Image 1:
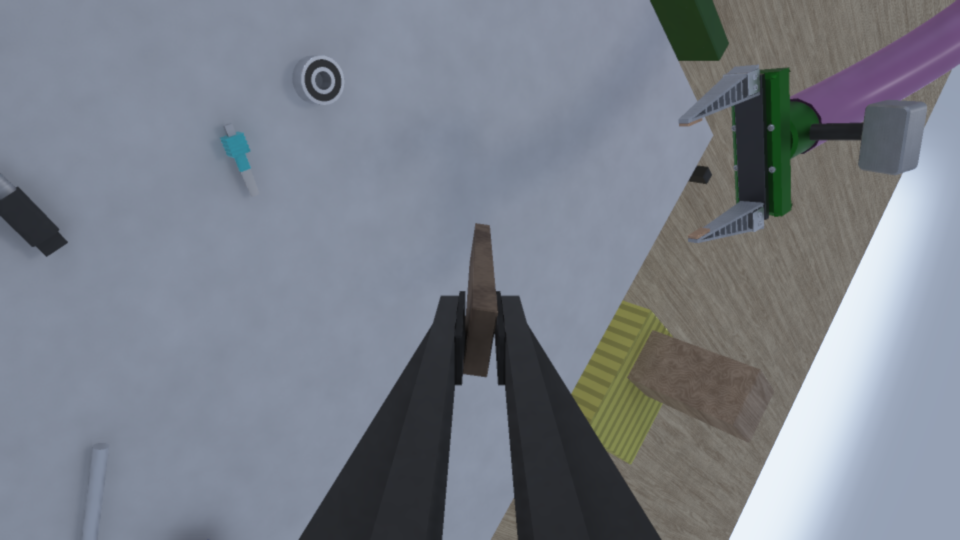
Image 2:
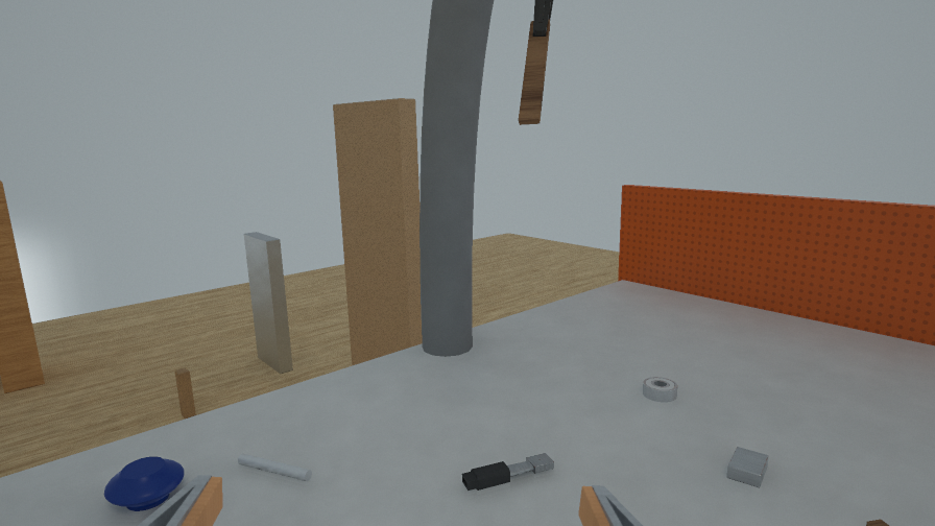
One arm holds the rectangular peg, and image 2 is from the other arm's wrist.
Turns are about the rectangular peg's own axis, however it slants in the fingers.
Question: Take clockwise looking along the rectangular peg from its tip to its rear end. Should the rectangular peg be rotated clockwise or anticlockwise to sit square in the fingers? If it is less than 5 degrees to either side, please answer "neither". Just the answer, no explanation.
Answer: clockwise

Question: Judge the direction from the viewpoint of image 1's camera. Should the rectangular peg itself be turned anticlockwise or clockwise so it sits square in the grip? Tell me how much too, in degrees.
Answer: 8 degrees anticlockwise

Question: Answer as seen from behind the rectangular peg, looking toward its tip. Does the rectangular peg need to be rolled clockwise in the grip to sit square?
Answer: no

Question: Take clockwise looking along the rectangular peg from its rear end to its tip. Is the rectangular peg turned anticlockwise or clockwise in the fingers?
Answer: clockwise
